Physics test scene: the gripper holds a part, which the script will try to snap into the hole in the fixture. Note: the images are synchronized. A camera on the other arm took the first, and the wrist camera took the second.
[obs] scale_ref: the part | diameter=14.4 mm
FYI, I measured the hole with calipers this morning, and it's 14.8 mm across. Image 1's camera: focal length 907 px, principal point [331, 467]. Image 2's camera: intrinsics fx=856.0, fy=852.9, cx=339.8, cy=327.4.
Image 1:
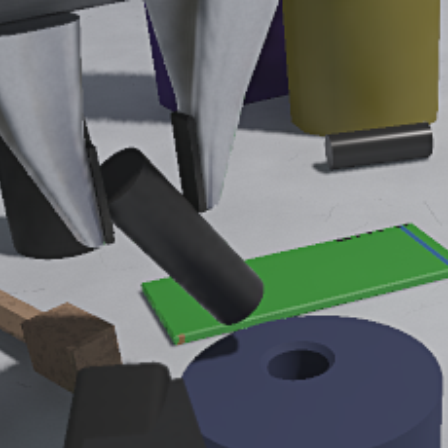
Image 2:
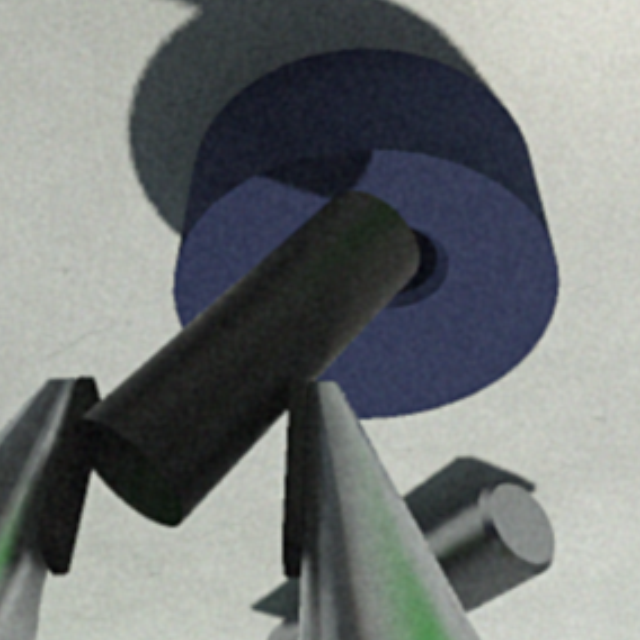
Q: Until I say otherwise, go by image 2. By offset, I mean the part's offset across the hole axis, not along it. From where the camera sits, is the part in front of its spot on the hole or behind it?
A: in front
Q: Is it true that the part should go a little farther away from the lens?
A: Yes
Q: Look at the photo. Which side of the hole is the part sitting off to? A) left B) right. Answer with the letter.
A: A
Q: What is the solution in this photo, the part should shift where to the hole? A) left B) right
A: B
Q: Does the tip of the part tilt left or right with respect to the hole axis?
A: Right
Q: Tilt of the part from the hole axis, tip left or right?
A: Right
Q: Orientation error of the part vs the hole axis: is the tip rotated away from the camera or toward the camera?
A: Away
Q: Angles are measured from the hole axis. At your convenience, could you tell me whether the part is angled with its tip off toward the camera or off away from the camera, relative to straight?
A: Away
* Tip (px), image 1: [238, 299]
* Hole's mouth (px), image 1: [297, 360]
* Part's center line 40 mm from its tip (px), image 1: [128, 189]
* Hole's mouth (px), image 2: [389, 268]
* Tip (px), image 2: [370, 239]
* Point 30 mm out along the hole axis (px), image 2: [399, 429]
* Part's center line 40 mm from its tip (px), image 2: [156, 447]
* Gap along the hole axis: 11.7 mm
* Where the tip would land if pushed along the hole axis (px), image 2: [368, 183]
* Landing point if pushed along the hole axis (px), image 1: [243, 341]
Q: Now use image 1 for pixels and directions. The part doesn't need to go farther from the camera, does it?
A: No, it doesn't.
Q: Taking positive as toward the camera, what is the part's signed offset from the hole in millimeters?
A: -11.0 mm
